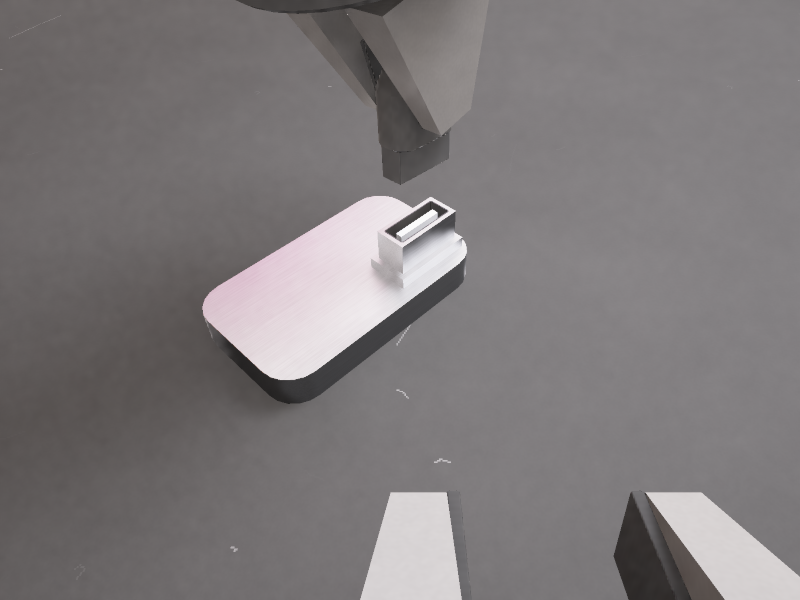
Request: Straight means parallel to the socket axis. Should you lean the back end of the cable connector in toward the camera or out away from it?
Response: toward
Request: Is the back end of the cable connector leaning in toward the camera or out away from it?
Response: away
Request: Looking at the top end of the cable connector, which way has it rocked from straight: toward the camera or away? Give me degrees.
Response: Away from the camera, 5.1°
